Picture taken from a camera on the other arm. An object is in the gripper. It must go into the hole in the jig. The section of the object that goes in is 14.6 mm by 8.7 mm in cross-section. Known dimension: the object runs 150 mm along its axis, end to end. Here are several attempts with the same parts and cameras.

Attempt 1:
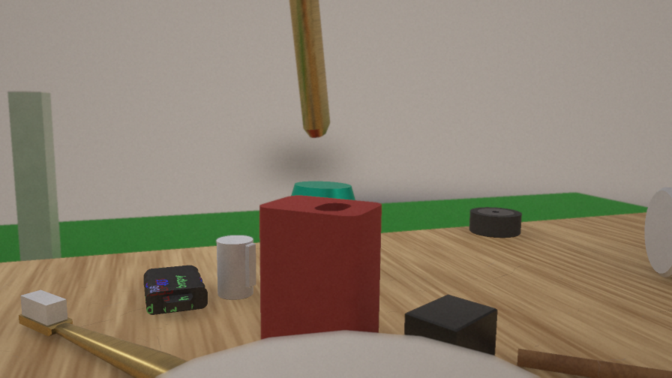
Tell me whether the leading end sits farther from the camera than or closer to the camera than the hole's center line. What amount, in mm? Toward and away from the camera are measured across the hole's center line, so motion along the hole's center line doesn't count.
4.0 mm closer

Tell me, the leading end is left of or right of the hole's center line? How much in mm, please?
6.5 mm left

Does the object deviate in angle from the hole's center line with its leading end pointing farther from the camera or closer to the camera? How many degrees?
11° farther

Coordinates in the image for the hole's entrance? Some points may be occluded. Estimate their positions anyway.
(333, 207)

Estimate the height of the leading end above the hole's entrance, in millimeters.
30.2

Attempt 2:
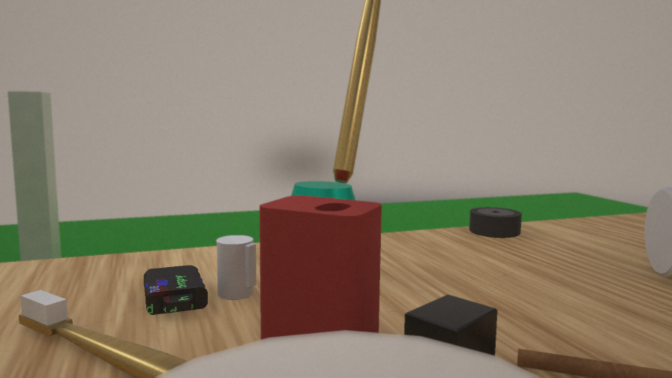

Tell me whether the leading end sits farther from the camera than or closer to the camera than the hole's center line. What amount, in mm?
7.7 mm farther

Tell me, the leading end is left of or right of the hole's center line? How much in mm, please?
3.3 mm right

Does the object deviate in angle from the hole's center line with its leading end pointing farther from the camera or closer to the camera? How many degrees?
16° closer

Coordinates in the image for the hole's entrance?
(333, 207)

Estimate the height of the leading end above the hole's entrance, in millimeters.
9.7

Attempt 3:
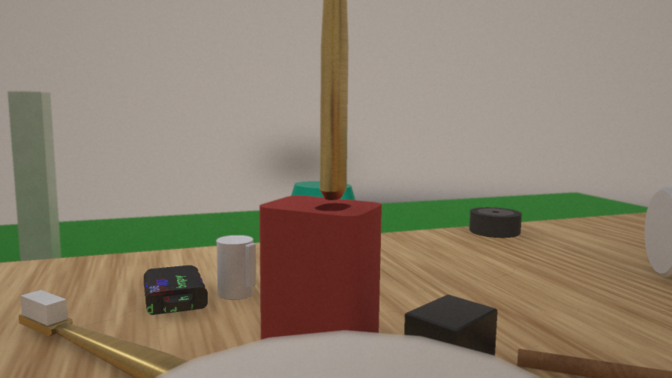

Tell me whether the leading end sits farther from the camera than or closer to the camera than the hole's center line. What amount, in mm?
0.0 mm

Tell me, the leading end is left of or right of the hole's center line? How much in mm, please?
0.0 mm

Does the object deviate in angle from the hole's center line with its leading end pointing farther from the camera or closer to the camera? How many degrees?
0°

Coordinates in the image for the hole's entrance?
(333, 207)

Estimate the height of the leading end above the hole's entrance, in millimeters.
3.6

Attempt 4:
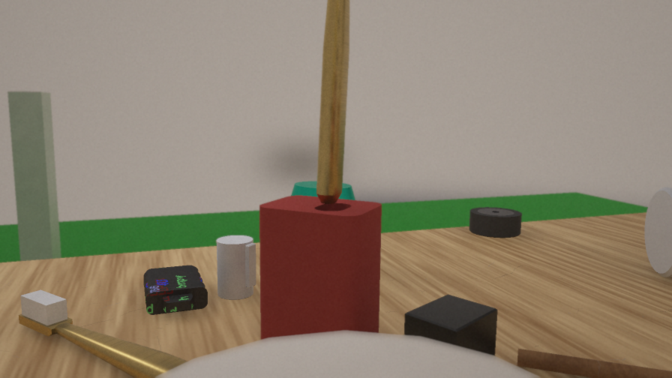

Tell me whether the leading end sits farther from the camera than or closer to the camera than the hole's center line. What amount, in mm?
1.8 mm closer

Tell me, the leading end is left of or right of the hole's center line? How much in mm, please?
1.8 mm left

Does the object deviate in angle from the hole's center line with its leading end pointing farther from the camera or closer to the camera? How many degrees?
1° closer

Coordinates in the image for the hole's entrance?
(333, 207)

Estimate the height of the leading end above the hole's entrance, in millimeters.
2.3

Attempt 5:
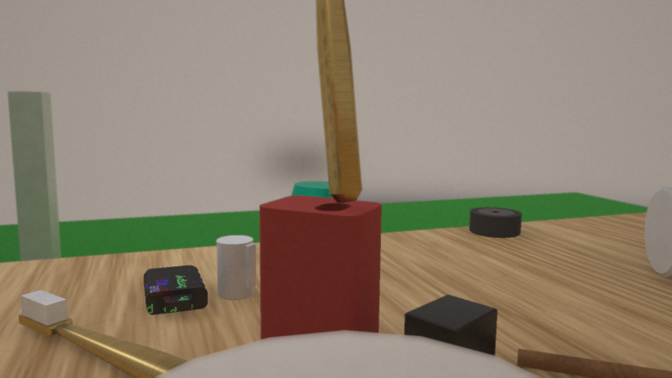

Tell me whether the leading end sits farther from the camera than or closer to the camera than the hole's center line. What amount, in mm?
2.9 mm closer

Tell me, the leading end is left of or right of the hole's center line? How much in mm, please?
5.6 mm right

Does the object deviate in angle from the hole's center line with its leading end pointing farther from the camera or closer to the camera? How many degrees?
2° closer

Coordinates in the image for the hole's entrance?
(333, 207)

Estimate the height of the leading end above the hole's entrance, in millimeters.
3.1
